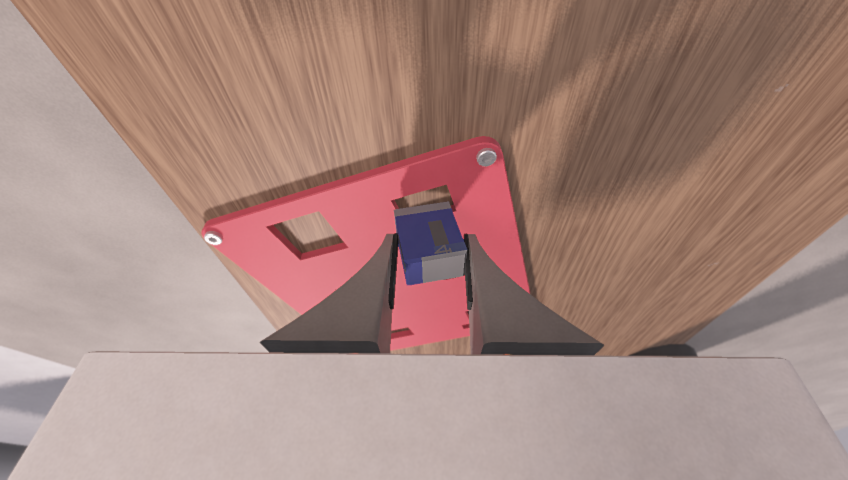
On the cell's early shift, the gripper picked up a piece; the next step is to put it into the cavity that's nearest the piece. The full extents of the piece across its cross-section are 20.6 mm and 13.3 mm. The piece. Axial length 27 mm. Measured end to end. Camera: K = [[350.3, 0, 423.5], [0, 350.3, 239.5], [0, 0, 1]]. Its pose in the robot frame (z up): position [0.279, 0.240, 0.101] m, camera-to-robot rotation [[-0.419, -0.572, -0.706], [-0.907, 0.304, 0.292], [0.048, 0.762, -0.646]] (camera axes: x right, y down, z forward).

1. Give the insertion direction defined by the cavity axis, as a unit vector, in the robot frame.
[0.00, 0.00, -1.00]
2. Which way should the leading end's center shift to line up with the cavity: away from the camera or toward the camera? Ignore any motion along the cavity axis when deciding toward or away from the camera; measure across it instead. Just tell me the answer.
toward
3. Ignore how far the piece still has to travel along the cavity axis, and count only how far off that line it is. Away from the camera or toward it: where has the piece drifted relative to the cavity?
Away from it
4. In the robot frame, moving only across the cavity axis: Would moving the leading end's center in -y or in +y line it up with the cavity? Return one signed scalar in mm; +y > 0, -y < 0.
-2
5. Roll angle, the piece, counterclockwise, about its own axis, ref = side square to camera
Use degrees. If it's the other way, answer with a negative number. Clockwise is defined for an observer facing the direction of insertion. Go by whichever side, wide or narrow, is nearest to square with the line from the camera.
-10
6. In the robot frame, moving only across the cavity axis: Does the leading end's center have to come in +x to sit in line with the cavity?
yes
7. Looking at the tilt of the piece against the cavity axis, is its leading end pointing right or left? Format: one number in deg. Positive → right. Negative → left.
-9
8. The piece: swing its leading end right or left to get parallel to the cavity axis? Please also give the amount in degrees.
right, 9°
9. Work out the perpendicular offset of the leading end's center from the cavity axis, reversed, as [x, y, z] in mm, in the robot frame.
[1.8, -2.2, 0.0]
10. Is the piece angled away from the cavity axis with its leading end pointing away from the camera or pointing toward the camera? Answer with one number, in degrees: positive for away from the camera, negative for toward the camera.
3
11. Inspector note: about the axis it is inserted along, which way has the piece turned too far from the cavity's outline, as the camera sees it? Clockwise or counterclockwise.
clockwise
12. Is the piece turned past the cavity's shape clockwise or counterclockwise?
clockwise
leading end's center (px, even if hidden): x=421, y=217
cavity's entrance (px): x=424, y=205
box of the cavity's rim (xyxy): [390, 184, 456, 225]
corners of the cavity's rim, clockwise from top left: x=390, y=200, x=446, y=184, x=456, y=211, x=404, y=225
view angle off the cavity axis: 44°
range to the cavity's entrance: 13.4 cm
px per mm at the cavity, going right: 2.6
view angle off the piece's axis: 43°
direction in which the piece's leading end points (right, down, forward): [-0.19, -0.71, 0.68]
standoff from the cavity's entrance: 3 mm
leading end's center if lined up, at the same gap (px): x=424, y=212
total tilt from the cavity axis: 9°
